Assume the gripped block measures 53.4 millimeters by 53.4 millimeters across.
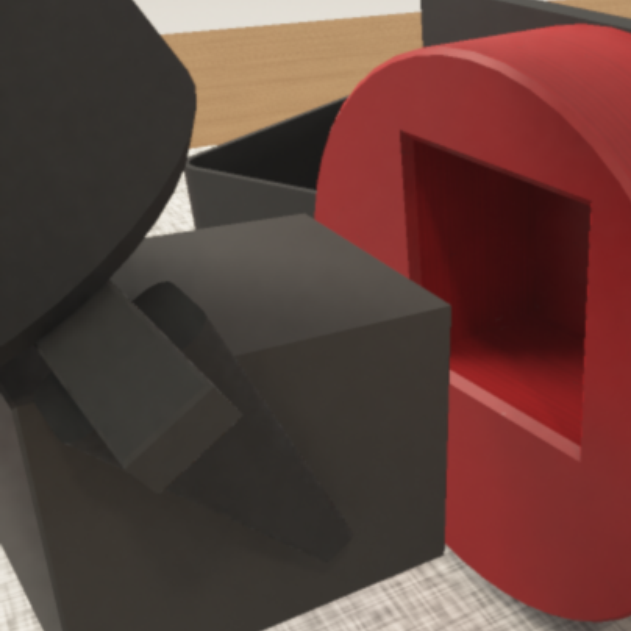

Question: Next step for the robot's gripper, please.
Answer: Tilt the gripped block's tail end 6.4° toward the bottom of the picture, pivoting on its leading end. Shift the gripped block 7.8 mm toward the top of the picture and 4.2 mm toward the viewer. Then guide it straight in.

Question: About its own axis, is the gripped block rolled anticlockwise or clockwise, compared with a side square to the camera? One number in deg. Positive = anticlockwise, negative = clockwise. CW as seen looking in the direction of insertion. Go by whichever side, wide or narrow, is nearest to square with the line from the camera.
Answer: -31.6

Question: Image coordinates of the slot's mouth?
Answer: (489, 294)

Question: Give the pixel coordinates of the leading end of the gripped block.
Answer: (375, 380)

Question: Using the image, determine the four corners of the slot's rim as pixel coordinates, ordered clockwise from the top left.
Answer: (405, 140), (583, 208), (574, 450), (419, 358)

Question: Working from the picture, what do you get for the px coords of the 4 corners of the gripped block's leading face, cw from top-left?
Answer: (308, 216), (451, 306), (444, 550), (319, 433)

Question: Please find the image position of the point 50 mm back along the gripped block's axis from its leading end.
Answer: (116, 451)

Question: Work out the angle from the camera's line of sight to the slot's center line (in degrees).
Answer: 54.2°

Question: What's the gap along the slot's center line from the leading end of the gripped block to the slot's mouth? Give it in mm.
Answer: 31.0 mm

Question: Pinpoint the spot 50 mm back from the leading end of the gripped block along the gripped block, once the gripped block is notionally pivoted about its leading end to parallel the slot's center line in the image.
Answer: (130, 481)

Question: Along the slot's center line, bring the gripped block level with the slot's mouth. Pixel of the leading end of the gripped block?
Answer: (492, 332)

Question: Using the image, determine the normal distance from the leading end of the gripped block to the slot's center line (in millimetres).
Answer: 8.9 mm
